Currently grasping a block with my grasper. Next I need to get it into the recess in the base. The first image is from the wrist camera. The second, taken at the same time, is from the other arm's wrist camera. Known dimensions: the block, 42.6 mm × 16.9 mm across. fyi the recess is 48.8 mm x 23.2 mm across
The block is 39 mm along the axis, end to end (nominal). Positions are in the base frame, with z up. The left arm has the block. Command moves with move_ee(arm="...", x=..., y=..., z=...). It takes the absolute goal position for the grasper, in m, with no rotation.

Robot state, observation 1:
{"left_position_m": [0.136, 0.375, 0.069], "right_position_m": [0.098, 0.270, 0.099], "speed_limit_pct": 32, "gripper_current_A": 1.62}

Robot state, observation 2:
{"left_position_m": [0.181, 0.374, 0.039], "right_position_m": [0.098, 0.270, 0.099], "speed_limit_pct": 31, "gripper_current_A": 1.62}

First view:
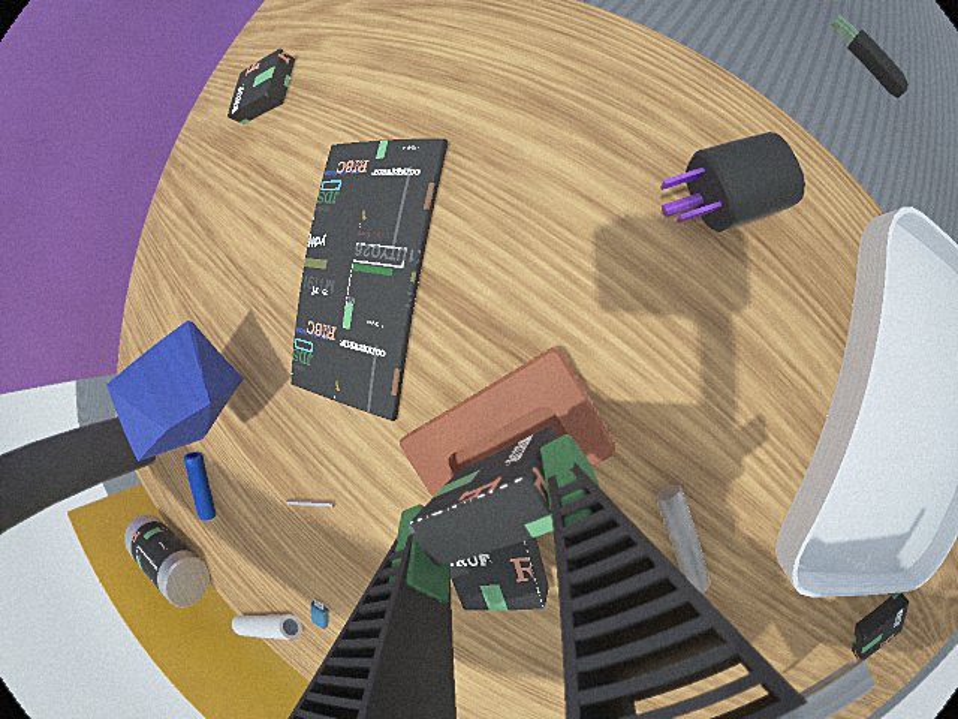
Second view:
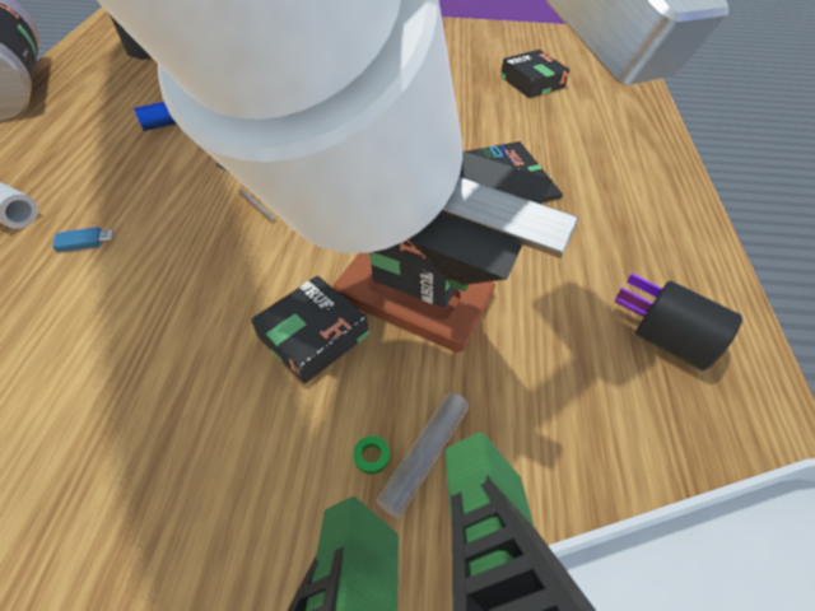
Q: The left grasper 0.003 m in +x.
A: move_ee(arm="left", x=0.184, y=0.374, z=0.039)

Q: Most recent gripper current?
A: 1.62 A

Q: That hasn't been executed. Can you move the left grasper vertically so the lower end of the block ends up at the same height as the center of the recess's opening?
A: move_ee(arm="left", x=0.181, y=0.374, z=0.030)
